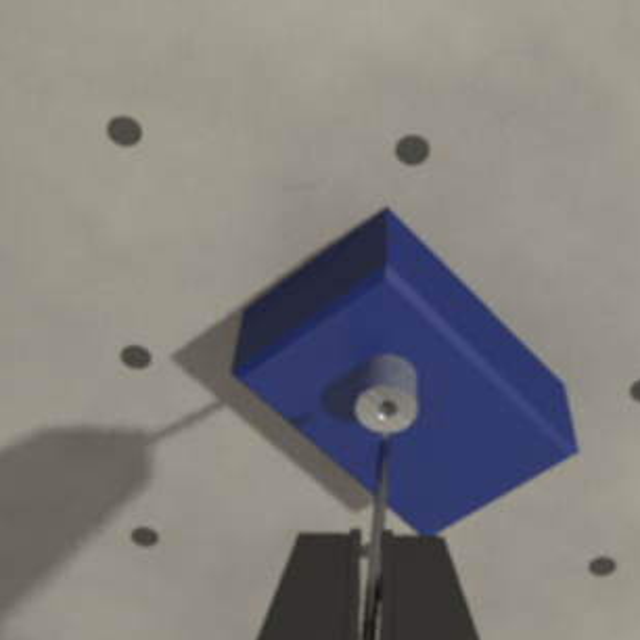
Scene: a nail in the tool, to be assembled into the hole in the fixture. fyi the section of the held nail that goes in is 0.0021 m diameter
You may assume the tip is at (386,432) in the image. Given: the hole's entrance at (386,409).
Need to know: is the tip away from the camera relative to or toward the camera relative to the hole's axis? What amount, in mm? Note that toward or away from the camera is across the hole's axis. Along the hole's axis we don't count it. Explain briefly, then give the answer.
Tip at (386,432), hole at (386,409)
Gap along the axis ≈ 7.9 mm
Pushed straight in, it lands at (386,400)
Its miss has a component of 9.3 px toward the camera
Scale that way ≈ 4.34 px/mm
Offset = 9.3 / 4.34 = 2.1 mm
Answer: Toward, 2.1 mm

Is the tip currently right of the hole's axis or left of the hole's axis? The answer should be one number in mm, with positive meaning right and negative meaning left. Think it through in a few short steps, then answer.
Tip at (386,432), hole at (386,409)
Gap along the axis ≈ 7.9 mm
Pushed straight in, it lands at (386,400)
Its miss has a component of 0.2 px left
Scale that way ≈ 5.68 px/mm
Offset = 0.2 / 5.68 = 0.0 mm
Answer: 0.0

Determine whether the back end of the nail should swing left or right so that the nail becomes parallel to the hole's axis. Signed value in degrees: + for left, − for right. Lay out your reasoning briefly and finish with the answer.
Tip at (386,432)
30 mm back along its center line: (374,566)
If it were straight, that would be at (384,579)
The difference has a component of 10.4 px left
At about 6.95 px/mm, that's 10.4 / 6.95 = 1.5 mm
Its back end leans asin(1.5 / 30) = 3° that way, so its tip points right
Answer: -3

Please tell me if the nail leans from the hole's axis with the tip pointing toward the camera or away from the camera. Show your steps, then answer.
If it were straight, the nail would be seen about 43° from end-on
It's seen about 39° from end-on
Its back end leans 43 - 39 = 4° toward the camera, so its tip points away from the camera
Answer: Away

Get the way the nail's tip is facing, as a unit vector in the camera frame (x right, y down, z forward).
[0.08, -0.40, 0.91]

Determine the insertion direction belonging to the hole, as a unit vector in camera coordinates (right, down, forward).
[0.03, -0.47, 0.88]

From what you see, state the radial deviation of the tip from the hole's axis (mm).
2.2 mm
